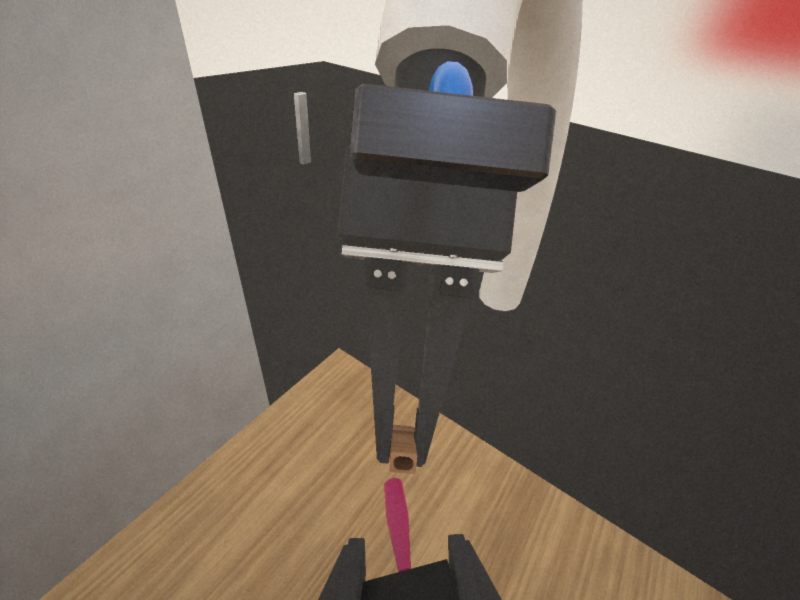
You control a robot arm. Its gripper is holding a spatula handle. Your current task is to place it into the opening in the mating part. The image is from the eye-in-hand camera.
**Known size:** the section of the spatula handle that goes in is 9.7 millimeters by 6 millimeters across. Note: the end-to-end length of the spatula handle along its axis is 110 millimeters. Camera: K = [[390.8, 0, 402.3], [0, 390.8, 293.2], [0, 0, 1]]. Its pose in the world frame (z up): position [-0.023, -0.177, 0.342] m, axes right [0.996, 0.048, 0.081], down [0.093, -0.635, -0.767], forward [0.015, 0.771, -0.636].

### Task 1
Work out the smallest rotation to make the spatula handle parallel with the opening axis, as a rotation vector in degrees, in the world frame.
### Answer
[-1, -3, -3]
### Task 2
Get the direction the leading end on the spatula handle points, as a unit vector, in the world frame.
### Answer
[-0.07, 0.74, -0.67]
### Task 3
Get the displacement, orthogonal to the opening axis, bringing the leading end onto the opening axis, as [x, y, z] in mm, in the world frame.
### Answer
[4.8, 6.2, 6.6]
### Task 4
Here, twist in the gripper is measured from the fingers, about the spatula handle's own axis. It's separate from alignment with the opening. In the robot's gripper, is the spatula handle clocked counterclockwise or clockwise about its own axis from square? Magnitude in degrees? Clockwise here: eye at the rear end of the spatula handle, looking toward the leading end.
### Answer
counterclockwise, 10°
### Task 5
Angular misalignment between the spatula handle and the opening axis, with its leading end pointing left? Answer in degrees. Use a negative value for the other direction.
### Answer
4
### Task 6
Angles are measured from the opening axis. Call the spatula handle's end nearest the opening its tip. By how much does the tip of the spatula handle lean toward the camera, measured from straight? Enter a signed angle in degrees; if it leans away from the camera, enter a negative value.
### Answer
2°
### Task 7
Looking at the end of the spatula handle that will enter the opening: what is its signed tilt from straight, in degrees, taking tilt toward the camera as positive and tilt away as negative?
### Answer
2°
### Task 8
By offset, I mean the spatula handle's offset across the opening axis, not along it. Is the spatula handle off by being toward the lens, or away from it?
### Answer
Away from the lens, 8 mm.
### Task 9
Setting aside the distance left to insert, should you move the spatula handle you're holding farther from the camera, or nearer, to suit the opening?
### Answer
Nearer
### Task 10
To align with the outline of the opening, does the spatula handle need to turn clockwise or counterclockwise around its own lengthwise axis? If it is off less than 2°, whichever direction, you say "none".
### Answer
clockwise
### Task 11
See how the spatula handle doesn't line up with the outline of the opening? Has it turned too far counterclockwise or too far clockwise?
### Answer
counterclockwise
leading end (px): (392, 481)
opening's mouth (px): (403, 463)
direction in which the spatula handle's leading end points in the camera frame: [-0.08, 0.04, 1.00]
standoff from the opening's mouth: 2 mm
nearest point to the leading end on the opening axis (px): (403, 464)
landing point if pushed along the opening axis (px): (392, 480)
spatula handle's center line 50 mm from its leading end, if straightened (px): (392, 534)
